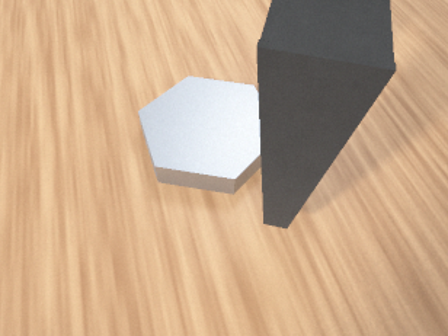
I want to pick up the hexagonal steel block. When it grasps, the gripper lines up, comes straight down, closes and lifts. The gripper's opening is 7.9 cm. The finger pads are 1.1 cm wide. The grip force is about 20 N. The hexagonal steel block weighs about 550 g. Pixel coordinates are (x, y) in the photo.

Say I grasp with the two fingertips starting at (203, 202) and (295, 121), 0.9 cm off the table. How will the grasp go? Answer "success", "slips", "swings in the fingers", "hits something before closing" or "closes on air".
slips
